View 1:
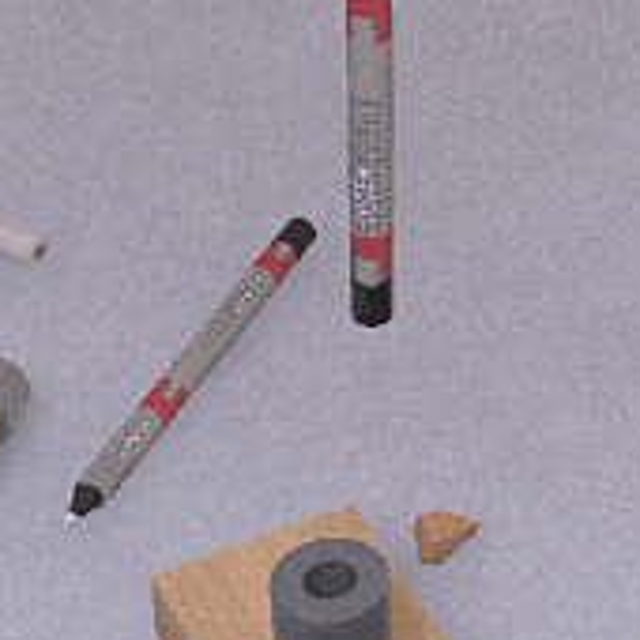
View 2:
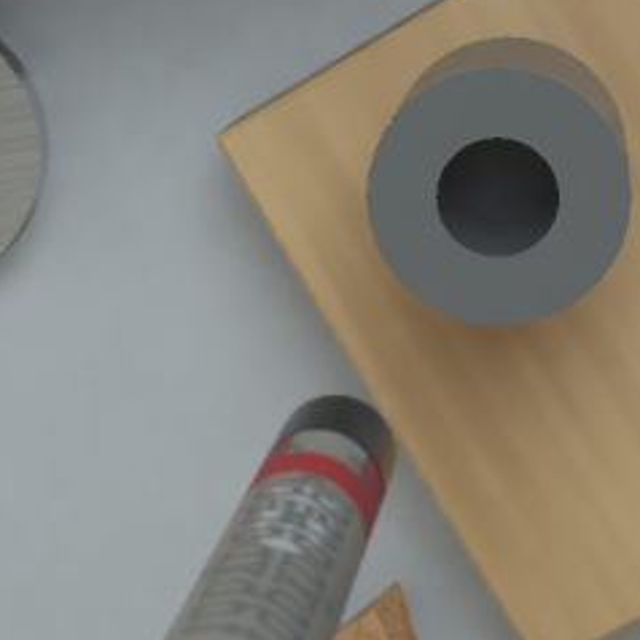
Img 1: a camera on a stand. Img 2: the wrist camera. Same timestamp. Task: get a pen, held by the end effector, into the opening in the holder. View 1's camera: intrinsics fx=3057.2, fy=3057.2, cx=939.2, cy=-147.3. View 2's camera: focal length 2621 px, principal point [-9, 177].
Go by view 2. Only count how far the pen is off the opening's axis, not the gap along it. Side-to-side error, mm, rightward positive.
-9 mm
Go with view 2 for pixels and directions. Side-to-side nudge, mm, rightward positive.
9 mm
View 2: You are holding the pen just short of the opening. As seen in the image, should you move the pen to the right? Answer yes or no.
Yes
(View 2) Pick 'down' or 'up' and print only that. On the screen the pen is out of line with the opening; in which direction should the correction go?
up
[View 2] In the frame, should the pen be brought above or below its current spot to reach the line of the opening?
Above
